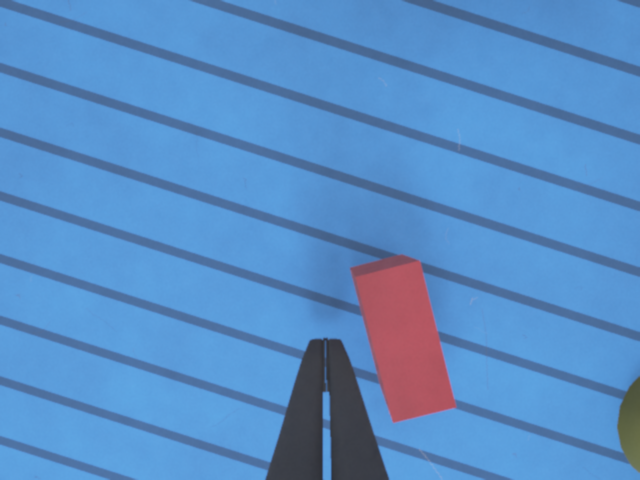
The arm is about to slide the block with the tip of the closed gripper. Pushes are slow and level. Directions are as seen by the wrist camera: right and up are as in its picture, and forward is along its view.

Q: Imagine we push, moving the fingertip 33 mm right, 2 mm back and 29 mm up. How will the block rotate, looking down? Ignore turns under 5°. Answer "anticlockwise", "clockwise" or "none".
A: clockwise

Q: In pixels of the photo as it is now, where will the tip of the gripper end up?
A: [400, 278]
